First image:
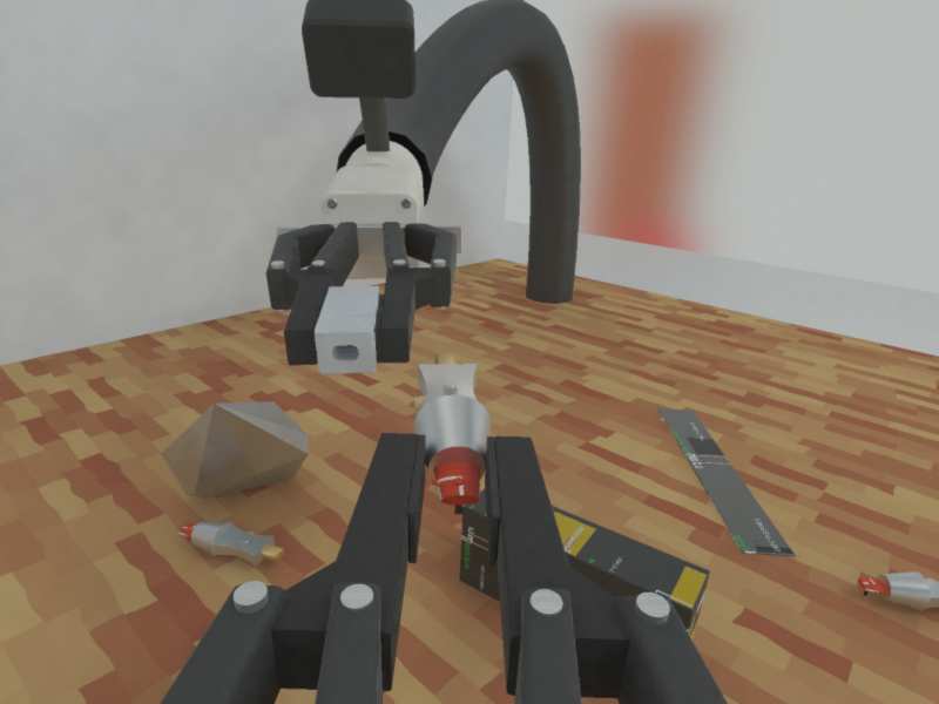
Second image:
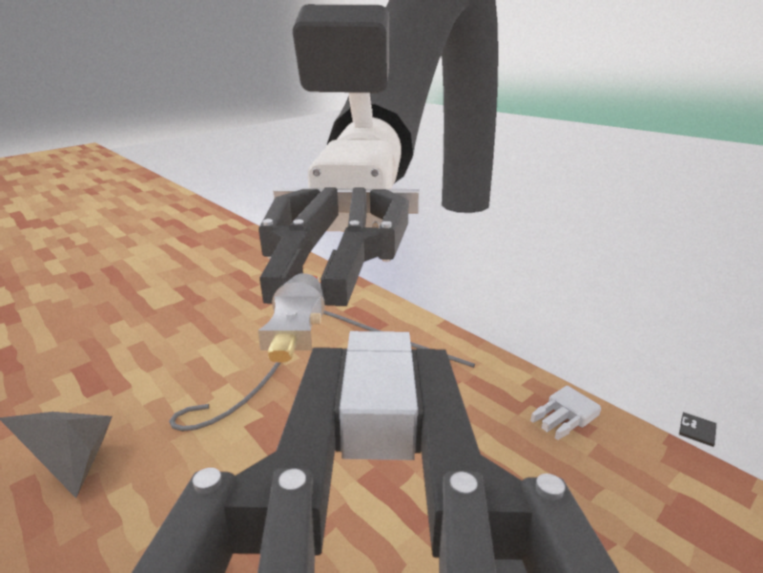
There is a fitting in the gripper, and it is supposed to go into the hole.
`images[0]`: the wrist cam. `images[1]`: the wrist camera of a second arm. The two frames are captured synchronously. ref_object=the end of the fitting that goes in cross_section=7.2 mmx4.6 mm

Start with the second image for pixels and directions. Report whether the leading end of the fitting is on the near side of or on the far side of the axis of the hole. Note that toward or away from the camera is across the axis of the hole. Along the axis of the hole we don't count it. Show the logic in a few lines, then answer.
The second image: tip at (279, 356), hole at (379, 352)
The first image: tip at (445, 359), hole at (345, 353)
Let g be the gap along the axis, d the offset away from the second image's camera, and s the offset to the right in the second image
s ≈ -28.4 mm
In the second image it looks -1.5 mm out along the axis: 0.52 g - 0.84 d - 0.17 s = -1.5
In the first image it looks -4.5 mm out along the axis: 0.47 g + 0.79 d + 0.4 s = -4.5
Solving: g = 0.9 mm, d = 8.1 mm
Answer: far side
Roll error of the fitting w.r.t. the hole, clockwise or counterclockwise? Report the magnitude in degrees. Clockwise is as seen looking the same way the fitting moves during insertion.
clockwise, 1°
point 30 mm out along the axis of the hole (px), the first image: (333, 408)
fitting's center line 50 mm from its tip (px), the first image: (456, 465)
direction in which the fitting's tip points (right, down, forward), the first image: [-0.07, -0.48, 0.87]
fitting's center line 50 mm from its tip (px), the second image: (304, 289)
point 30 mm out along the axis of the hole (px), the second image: (379, 307)
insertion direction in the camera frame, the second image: [-0.02, 0.41, -0.91]
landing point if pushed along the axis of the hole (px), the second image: (278, 358)
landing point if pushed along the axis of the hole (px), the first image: (445, 357)
